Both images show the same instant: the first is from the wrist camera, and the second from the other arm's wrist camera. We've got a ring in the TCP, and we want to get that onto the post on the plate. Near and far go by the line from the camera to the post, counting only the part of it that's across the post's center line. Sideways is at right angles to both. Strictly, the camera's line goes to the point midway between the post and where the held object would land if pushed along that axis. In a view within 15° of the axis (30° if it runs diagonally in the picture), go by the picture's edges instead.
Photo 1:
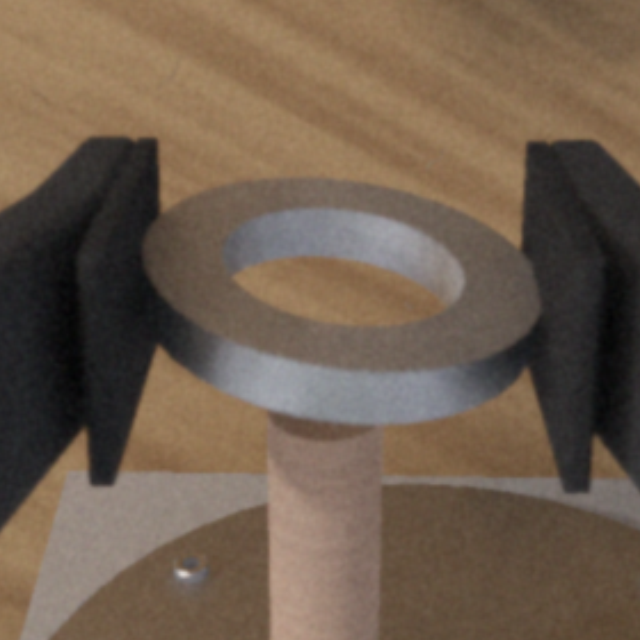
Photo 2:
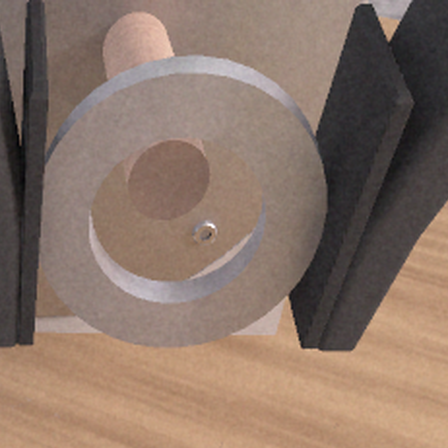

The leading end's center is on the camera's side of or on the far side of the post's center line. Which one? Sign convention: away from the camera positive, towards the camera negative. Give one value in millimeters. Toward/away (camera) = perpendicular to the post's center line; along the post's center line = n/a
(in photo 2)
-2.8
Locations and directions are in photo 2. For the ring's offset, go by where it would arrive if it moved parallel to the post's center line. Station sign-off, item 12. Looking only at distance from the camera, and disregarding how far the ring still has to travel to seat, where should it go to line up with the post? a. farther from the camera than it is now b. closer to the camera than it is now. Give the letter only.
a
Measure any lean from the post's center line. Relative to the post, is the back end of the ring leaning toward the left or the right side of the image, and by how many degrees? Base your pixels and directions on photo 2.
Toward the left side, 6.3 degrees
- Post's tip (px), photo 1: (325, 407)
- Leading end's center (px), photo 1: (336, 312)
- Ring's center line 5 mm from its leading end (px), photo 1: (343, 265)
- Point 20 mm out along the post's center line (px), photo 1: (326, 224)
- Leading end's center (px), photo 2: (175, 205)
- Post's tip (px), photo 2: (168, 181)
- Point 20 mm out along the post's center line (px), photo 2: (187, 256)
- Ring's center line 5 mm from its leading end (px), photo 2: (175, 225)
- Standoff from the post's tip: 12.2 mm
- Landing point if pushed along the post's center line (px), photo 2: (164, 162)
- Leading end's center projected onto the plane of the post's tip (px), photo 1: (335, 423)
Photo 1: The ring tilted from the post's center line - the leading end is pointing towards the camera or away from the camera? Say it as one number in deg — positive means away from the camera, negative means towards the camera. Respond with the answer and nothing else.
-0.4
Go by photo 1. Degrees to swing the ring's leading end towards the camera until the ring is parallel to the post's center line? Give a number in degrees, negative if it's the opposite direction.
-0.4
